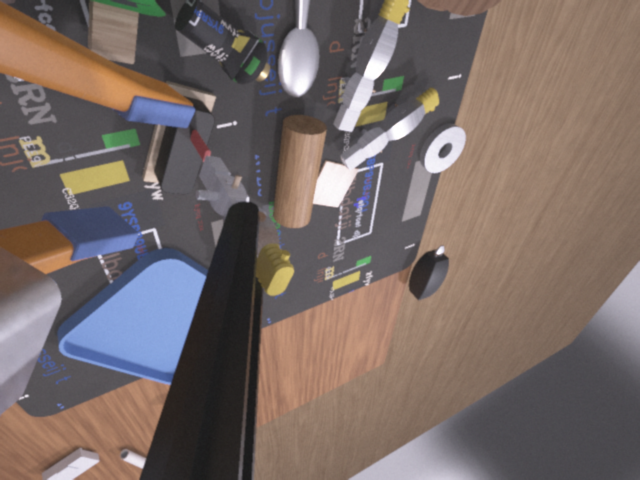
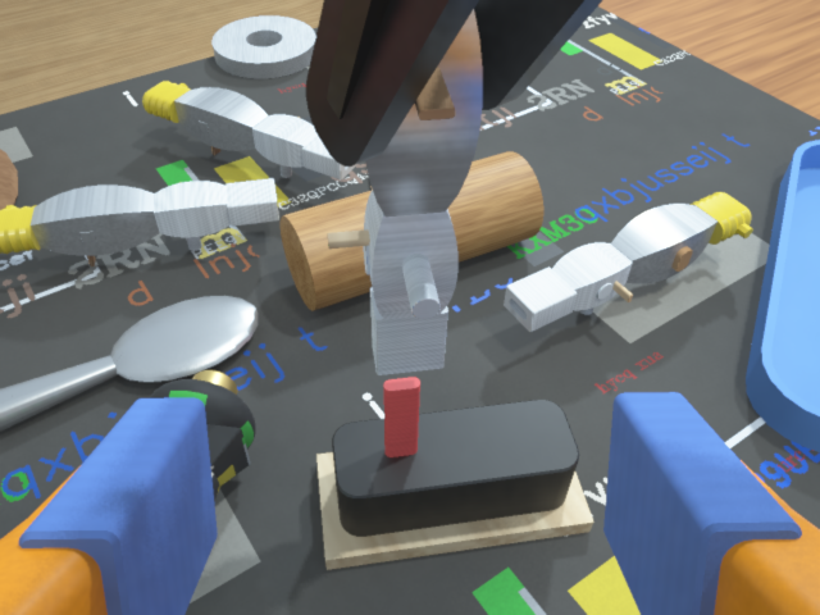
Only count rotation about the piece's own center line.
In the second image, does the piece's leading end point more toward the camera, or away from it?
Away

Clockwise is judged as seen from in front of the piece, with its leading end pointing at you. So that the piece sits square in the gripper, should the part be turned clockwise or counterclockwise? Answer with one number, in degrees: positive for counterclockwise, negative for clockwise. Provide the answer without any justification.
-28

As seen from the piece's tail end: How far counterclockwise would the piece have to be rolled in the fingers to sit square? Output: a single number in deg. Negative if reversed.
28

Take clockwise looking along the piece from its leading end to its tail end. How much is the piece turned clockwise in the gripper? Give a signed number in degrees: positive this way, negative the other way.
-28

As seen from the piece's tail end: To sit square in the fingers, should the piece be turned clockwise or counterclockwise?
Counterclockwise
